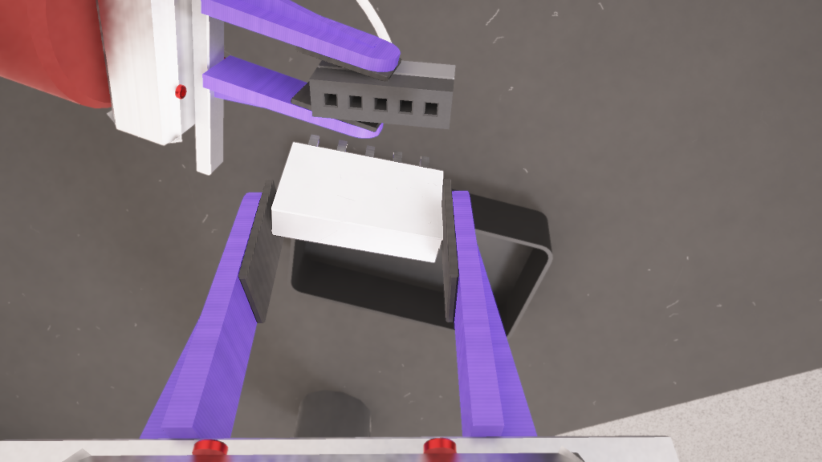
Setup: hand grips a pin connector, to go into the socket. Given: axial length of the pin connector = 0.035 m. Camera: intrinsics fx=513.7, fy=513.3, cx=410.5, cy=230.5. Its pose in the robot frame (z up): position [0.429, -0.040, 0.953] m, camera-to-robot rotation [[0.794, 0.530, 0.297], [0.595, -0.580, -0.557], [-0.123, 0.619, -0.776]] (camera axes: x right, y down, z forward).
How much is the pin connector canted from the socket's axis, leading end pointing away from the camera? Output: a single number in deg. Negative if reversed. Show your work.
Leading end at (370, 149)
30 mm back along its center line: (358, 223)
If it were straight, that would be at (350, 210)
The difference has a component of 10.5 px further from the camera
At about 3.17 px/mm, that's 10.5 / 3.17 = 3.3 mm
Its rear end leans asin(3.3 / 30) = 6° that way, so its leading end points nearer to the camera
Final answer: -6
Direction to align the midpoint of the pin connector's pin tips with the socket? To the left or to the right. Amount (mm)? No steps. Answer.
1.5 mm left
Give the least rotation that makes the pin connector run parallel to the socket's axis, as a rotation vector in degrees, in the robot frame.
[-4, -7, 0]
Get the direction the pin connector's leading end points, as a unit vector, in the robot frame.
[-0.14, 0.06, -0.99]
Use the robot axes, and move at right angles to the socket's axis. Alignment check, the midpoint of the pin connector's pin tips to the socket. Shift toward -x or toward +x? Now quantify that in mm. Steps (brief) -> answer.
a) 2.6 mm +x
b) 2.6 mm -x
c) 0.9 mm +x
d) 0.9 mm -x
Move to the right ≈ -1.5 mm, along [0.95, 0.30, -0.02]
Move further from the camera ≈ -3.9 mm, along [0.30, -0.95, 0.01]
x: -1.5 × 0.95 + -3.9 × 0.3 = -2.6 mm
Final answer: b
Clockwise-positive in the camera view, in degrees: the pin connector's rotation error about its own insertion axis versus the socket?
10°
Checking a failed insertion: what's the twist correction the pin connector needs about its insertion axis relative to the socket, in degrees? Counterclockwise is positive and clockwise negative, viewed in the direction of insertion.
10°
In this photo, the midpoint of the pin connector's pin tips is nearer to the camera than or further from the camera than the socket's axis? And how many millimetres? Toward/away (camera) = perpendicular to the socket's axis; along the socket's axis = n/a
3.9 mm further
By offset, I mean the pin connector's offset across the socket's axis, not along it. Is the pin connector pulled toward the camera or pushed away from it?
pushed
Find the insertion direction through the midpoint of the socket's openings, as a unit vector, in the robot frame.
[-0.02, -0.01, -1.00]
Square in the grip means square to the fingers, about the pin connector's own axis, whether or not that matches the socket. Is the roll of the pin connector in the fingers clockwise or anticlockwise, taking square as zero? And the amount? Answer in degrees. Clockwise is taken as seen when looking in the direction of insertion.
12° clockwise
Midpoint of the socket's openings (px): (380, 104)
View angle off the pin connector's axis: 38°
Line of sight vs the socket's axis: 26°
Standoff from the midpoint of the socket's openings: 21.0 mm
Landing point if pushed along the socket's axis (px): (381, 116)
